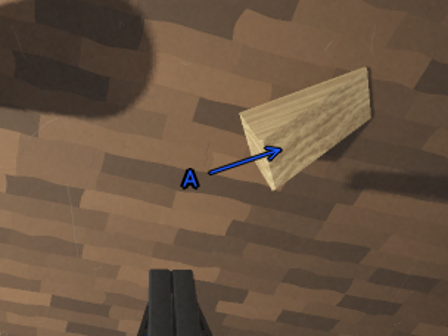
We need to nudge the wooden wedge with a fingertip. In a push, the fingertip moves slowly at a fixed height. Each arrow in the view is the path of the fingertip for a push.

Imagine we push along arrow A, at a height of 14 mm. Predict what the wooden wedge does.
It slides, and turns counterclockwise by about 25° (seen from above).
